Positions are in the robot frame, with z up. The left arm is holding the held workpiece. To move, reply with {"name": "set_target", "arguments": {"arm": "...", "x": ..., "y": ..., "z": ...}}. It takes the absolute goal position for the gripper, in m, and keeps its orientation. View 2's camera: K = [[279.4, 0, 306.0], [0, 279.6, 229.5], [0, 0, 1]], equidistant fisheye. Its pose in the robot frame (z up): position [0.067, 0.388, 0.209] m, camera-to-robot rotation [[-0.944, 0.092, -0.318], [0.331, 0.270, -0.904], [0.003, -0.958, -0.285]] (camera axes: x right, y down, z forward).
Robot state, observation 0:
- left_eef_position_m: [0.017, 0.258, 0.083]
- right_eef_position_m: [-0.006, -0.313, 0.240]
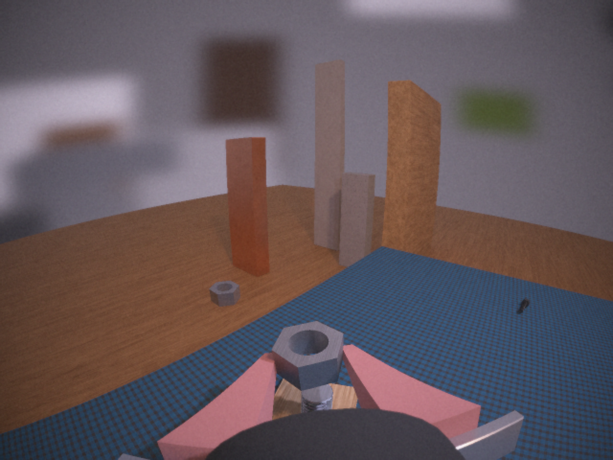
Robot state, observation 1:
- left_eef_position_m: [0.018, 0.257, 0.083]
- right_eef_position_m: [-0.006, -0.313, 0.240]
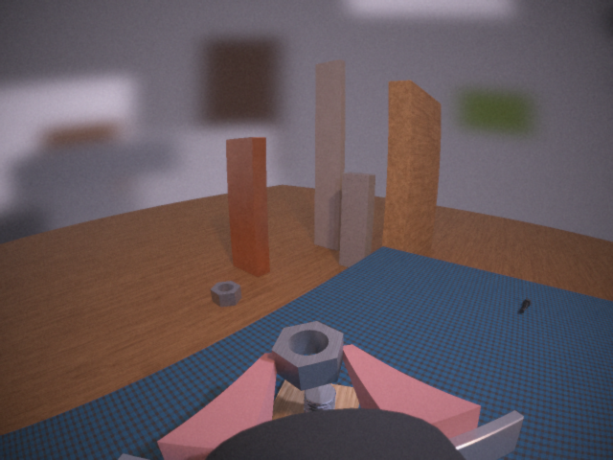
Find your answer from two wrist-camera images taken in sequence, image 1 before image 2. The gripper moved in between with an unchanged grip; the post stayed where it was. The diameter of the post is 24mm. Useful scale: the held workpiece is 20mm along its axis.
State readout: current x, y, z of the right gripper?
[-0.006, -0.313, 0.240]
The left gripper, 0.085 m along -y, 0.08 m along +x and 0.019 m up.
{"name": "set_target", "arguments": {"arm": "left", "x": 0.098, "y": 0.172, "z": 0.102}}
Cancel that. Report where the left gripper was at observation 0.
[0.017, 0.258, 0.083]
